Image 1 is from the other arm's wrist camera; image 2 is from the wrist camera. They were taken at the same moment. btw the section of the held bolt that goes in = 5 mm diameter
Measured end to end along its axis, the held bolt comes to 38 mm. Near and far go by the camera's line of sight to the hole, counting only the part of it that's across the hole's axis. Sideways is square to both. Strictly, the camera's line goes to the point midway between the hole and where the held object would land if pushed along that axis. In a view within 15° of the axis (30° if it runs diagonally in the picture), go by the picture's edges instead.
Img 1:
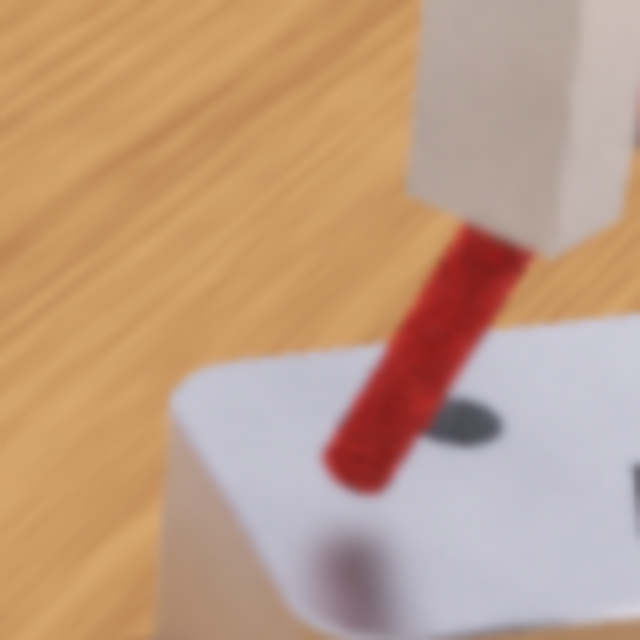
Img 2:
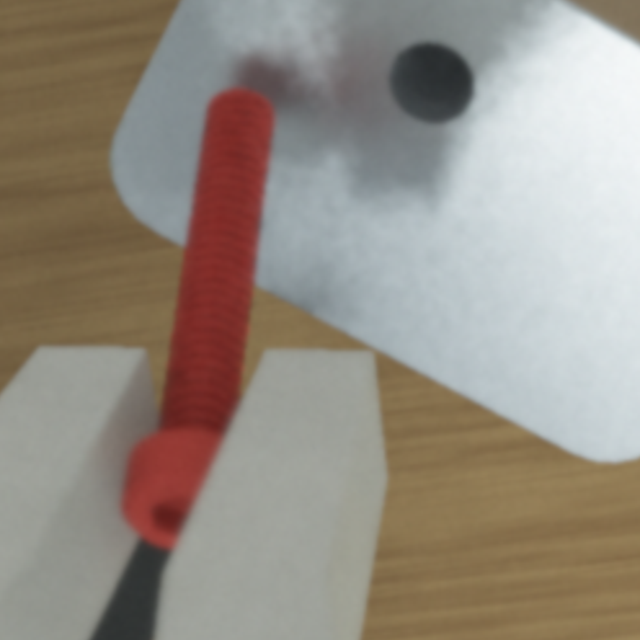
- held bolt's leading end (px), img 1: (354, 470)
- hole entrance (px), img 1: (456, 421)
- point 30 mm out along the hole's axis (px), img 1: (511, 16)
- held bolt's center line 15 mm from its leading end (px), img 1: (458, 304)
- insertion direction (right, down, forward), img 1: [-0.01, 0.86, 0.50]
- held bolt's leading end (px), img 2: (241, 111)
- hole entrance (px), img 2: (432, 83)
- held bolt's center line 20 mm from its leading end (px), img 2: (213, 311)
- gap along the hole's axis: 2.9 mm
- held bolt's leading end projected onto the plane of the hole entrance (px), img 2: (250, 97)
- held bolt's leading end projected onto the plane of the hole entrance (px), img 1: (349, 508)

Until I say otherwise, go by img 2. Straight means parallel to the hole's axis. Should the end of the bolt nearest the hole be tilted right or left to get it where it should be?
right

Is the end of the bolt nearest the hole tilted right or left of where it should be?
left

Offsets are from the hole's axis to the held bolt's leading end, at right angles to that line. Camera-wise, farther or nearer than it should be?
Farther

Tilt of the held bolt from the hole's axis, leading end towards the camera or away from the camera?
towards

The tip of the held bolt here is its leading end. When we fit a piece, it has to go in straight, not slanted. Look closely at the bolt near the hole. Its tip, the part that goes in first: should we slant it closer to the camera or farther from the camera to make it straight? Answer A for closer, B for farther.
B

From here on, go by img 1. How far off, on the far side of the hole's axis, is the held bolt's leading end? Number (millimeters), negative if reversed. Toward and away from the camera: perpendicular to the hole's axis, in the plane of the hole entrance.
-12.2

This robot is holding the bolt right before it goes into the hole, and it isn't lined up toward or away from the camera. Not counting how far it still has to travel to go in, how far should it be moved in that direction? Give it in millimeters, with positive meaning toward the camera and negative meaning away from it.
-12.2 mm
